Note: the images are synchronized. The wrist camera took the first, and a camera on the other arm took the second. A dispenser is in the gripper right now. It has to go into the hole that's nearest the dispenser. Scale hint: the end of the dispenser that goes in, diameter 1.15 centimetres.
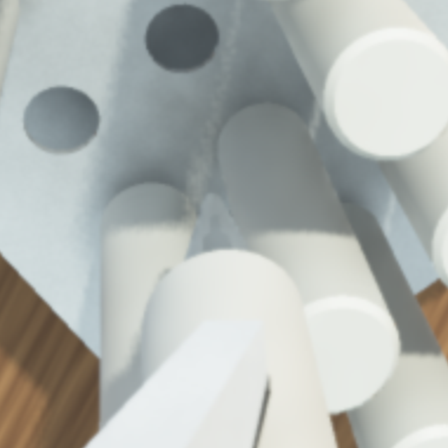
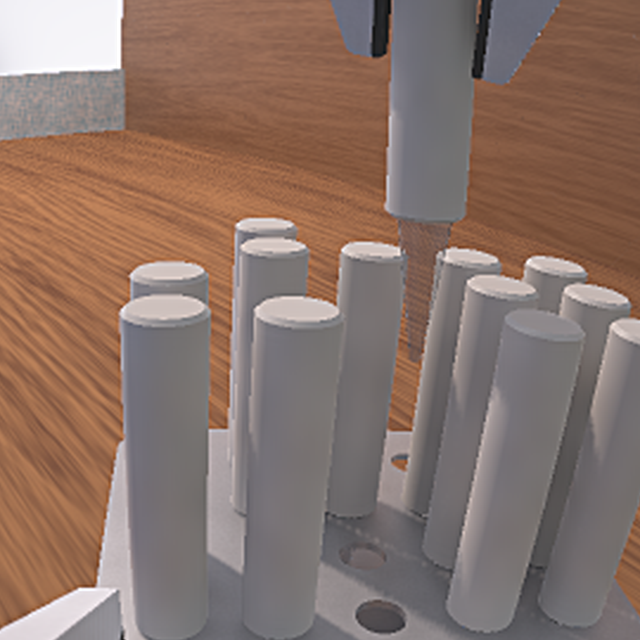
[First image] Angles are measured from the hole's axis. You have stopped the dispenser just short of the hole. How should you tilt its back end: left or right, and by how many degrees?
Right, 2°
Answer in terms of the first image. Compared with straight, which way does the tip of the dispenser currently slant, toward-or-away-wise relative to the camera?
Away from the camera
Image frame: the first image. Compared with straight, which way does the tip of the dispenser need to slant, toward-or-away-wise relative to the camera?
Toward the camera
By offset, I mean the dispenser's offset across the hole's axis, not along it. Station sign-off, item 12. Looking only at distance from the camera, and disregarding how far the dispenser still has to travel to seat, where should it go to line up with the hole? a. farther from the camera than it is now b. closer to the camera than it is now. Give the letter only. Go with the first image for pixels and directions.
b
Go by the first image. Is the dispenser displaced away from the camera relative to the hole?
Yes
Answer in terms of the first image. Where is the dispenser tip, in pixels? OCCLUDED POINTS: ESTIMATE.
[212, 201]
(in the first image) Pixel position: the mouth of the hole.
[182, 38]
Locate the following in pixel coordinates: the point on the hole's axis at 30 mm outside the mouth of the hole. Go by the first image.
[195, 97]
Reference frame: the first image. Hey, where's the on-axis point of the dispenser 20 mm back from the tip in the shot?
[218, 268]
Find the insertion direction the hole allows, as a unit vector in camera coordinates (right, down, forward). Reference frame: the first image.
[-0.28, -0.29, 0.91]
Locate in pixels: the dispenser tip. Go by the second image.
[414, 360]
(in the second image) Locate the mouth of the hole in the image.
[362, 555]
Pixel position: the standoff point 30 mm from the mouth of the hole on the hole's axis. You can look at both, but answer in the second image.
[377, 451]
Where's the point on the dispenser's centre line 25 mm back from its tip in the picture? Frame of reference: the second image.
[422, 249]
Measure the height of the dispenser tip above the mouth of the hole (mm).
54.3
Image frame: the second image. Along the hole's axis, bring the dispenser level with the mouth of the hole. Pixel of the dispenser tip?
[383, 561]
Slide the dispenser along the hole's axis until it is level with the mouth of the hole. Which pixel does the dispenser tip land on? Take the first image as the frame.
[185, 71]
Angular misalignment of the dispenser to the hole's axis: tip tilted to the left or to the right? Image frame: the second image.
right
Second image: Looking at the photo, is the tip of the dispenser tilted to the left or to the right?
To the right.
